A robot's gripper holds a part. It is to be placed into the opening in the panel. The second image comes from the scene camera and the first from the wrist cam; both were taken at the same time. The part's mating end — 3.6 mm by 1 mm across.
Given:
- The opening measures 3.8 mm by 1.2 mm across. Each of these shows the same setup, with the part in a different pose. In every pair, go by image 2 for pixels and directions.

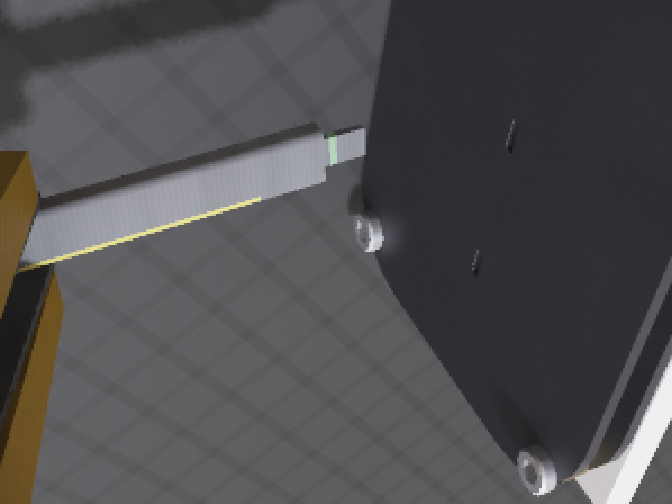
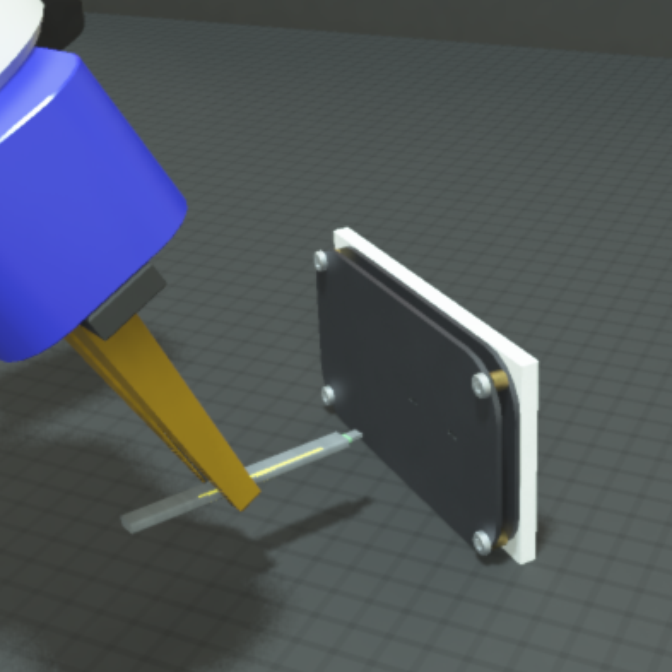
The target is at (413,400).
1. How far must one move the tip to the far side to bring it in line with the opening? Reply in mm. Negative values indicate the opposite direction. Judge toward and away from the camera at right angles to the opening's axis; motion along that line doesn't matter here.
-3

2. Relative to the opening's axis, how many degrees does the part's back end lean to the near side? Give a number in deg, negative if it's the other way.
4.6

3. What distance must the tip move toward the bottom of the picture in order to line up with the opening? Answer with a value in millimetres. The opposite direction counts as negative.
-4
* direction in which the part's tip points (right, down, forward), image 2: [0.84, -0.25, 0.49]

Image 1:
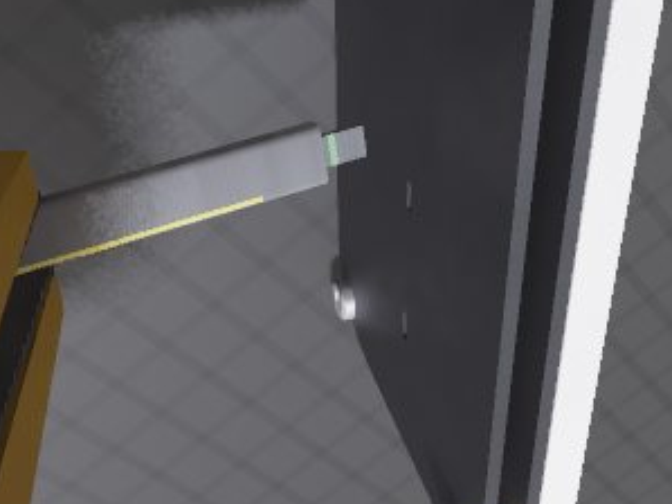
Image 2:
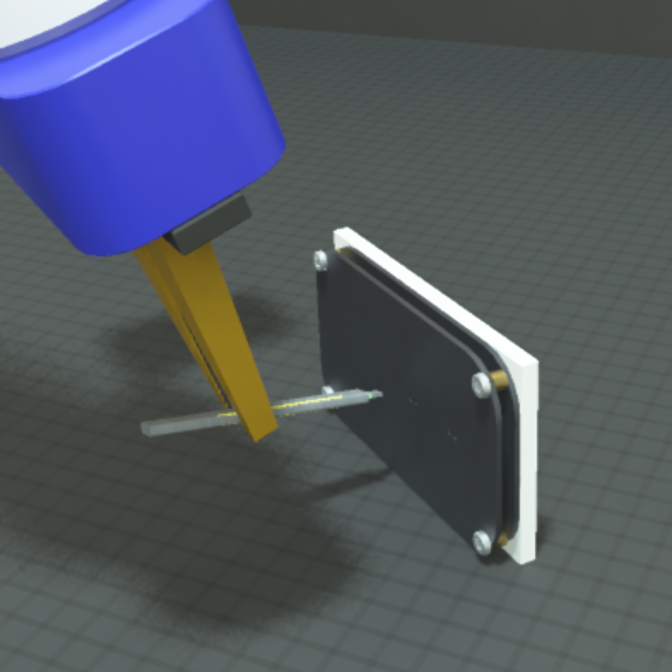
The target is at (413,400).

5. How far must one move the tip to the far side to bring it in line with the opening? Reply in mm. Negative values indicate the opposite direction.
-8

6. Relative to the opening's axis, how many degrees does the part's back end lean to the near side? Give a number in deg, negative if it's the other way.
5.6

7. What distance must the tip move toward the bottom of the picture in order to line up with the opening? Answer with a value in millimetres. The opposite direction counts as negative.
5
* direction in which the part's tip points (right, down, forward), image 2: [0.88, -0.08, 0.48]

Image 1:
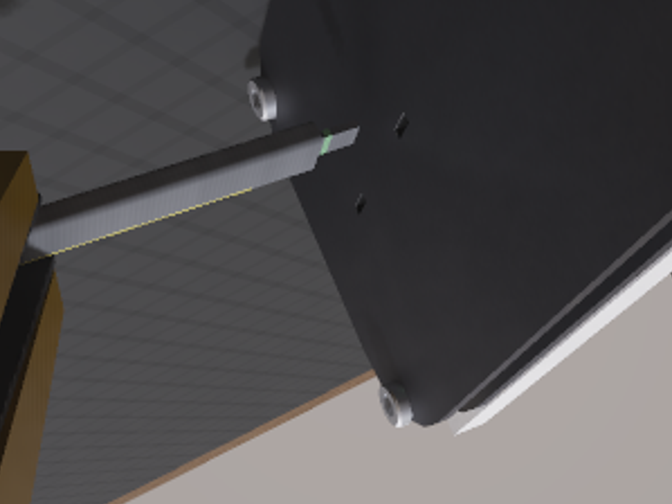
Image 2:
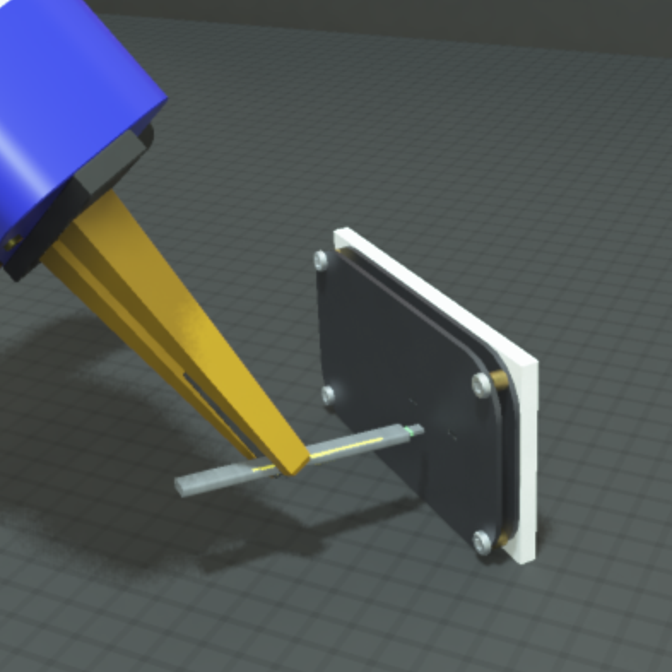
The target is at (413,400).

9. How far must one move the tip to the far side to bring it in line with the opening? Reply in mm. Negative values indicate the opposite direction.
4

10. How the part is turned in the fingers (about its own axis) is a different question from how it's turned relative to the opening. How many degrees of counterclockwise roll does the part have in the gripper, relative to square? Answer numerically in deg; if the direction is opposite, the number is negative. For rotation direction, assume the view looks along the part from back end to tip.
-26.6

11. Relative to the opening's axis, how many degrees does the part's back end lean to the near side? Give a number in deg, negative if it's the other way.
-0.3

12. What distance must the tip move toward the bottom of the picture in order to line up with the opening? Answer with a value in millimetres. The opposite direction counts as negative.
-8

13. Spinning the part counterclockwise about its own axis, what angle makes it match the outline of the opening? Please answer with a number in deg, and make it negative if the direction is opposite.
-4.6
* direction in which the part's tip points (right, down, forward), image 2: [0.90, -0.16, 0.39]

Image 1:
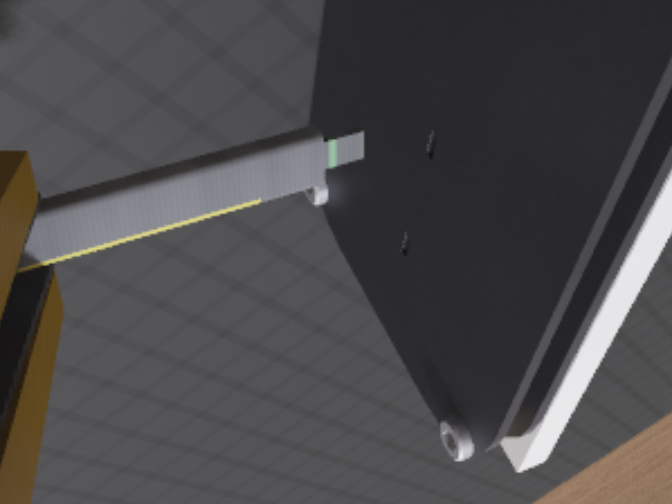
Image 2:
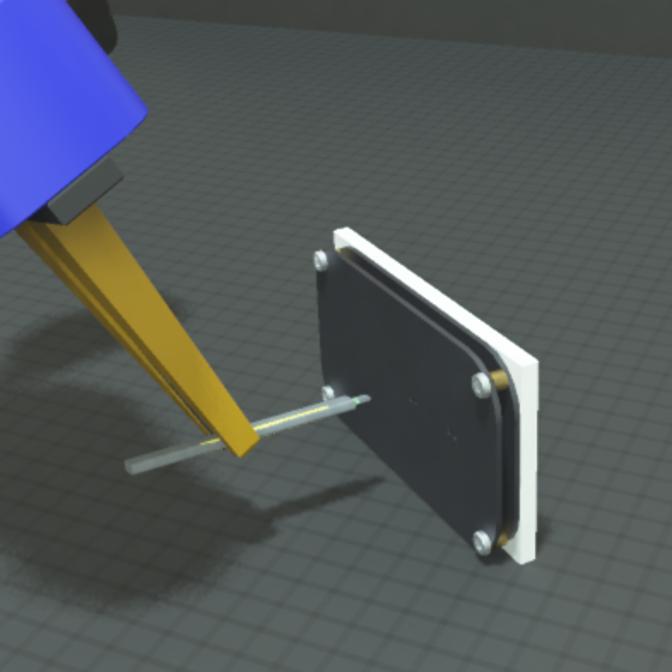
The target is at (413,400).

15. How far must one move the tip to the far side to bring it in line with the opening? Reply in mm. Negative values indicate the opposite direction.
-5

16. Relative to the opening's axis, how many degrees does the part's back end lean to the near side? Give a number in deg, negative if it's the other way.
-0.4

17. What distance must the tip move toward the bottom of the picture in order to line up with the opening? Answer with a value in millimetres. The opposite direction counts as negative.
4
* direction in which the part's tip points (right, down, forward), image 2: [0.89, -0.21, 0.40]
